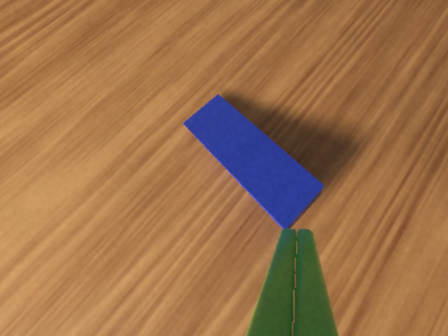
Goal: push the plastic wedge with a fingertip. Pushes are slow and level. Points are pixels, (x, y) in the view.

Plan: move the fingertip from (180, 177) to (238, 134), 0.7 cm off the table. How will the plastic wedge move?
It slides, and turns clockwise by about 25° (seen from above).
